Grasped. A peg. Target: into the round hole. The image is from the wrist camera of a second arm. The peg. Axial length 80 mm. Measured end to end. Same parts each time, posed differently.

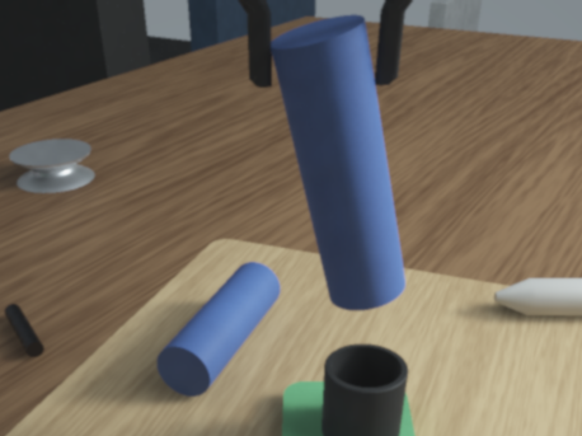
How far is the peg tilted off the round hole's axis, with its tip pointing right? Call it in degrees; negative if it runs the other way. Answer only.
13
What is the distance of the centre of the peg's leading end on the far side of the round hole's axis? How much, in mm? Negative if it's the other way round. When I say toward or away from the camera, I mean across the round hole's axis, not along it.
-0.5
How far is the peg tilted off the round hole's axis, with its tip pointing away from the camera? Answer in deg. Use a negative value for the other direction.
3
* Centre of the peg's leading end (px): [366, 289]
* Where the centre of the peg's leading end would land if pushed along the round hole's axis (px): [360, 366]

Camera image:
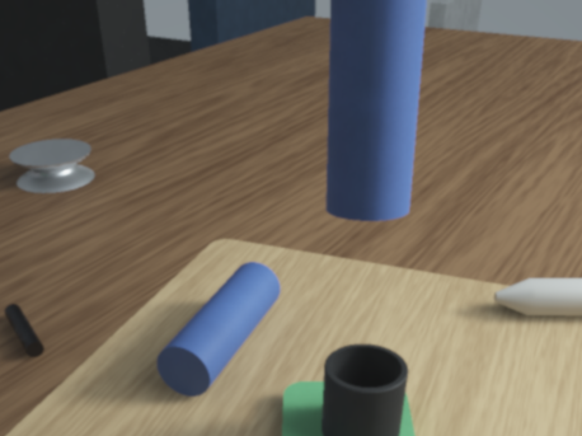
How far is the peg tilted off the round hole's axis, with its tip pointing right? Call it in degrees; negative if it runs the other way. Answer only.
2
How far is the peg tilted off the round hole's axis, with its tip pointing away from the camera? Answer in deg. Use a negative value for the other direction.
-8
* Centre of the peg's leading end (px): [367, 209]
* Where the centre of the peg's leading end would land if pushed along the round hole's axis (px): [354, 365]

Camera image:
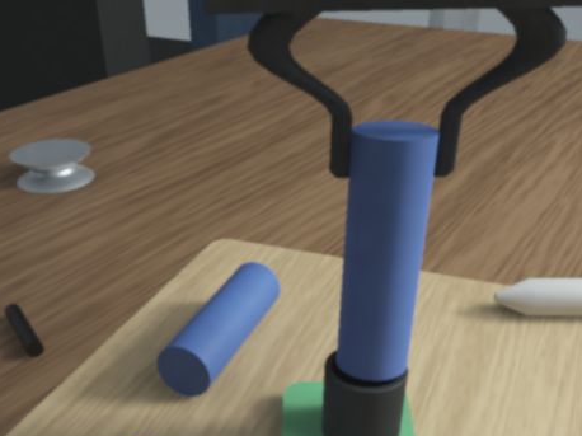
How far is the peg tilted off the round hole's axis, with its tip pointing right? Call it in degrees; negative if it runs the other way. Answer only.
0
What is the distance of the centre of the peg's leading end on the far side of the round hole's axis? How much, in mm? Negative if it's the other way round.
0.9
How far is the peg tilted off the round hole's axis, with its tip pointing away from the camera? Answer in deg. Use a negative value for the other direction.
-4
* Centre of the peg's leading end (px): [371, 361]
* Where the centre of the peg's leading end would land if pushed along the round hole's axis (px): [371, 365]

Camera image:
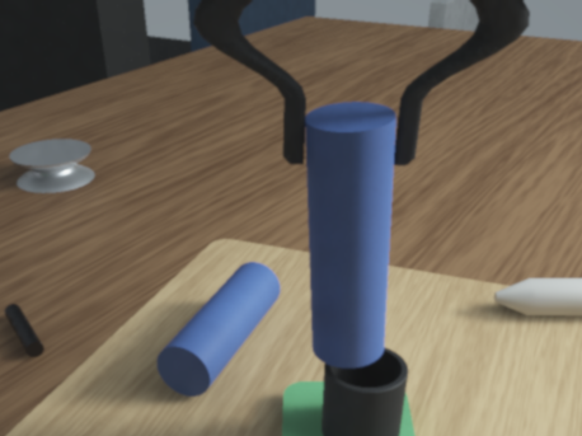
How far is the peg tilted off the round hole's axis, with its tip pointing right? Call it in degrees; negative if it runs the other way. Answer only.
3
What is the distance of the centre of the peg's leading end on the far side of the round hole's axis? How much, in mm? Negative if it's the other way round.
0.2
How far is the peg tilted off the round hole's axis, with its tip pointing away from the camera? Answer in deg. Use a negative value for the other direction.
2
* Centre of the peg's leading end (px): [347, 346]
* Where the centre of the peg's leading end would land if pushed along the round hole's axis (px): [346, 364]
